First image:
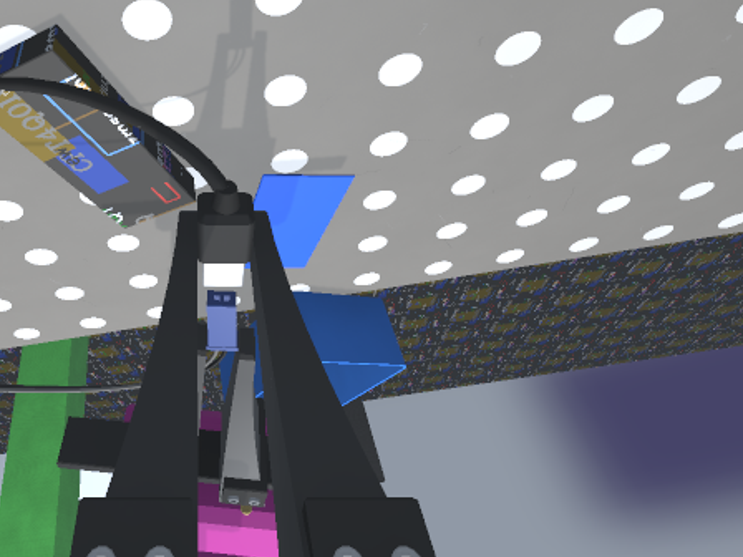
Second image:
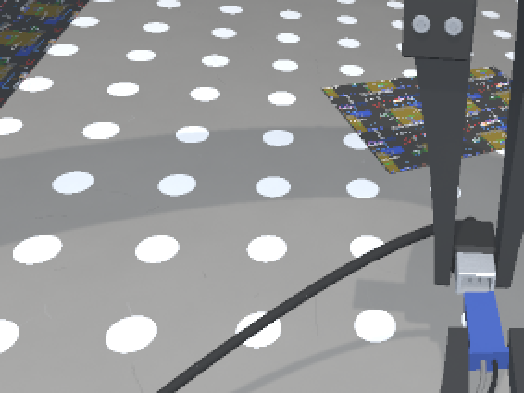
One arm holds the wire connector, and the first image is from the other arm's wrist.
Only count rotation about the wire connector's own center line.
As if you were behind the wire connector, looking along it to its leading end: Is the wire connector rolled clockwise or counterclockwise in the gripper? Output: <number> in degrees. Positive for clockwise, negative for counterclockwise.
0.0
